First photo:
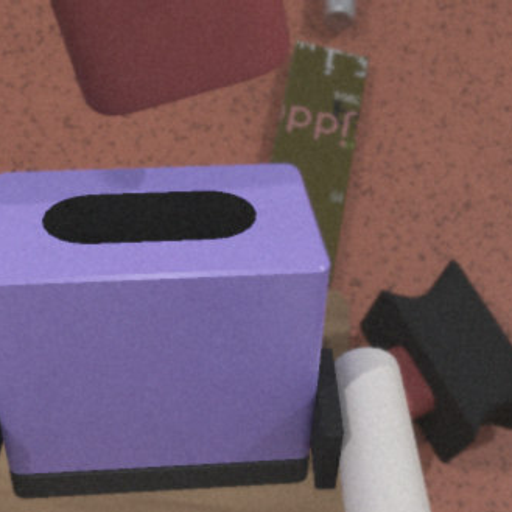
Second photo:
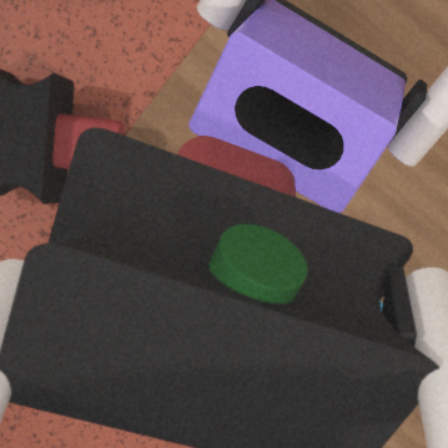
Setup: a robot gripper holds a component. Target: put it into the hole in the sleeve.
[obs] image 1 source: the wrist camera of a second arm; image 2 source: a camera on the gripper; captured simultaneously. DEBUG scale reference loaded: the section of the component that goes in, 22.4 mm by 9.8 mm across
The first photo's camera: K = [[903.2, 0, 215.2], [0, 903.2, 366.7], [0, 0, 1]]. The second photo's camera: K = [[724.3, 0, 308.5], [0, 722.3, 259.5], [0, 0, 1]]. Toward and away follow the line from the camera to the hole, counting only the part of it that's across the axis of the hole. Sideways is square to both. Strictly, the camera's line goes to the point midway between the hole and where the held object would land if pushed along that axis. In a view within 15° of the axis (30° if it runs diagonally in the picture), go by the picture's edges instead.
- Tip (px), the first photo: [188, 78]
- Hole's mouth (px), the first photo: [150, 216]
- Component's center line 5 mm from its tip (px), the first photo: [176, 32]
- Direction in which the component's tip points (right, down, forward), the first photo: [0.22, 0.74, 0.64]
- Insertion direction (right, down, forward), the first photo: [-0.01, 0.77, 0.64]
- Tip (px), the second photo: [237, 169]
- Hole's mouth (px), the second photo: [289, 128]
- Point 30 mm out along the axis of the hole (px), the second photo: [251, 200]
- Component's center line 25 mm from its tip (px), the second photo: [229, 253]
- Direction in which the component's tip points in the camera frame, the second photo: [-0.03, -0.63, 0.78]
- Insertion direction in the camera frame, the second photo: [0.18, -0.53, 0.83]
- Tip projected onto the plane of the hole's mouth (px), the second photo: [254, 142]
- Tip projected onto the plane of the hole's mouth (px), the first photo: [189, 186]
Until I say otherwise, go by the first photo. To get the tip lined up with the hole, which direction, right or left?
Left
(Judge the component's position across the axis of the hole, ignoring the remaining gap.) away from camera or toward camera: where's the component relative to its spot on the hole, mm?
away from camera, 6.6 mm
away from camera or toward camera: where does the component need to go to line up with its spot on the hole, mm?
toward camera, 6.6 mm
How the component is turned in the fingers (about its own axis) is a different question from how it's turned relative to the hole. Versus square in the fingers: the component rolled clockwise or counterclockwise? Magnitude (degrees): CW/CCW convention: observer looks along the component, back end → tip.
22° clockwise
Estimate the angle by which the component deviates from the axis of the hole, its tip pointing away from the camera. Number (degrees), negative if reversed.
1
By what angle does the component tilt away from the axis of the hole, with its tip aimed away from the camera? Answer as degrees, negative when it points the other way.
1
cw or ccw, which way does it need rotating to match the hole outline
cw
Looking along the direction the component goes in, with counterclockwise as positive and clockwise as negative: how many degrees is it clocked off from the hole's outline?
4°
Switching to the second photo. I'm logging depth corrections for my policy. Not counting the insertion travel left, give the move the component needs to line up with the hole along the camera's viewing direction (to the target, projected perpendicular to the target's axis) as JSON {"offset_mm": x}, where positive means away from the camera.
{"offset_mm": -6.5}
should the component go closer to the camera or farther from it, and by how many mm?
closer to the camera, 6.5 mm
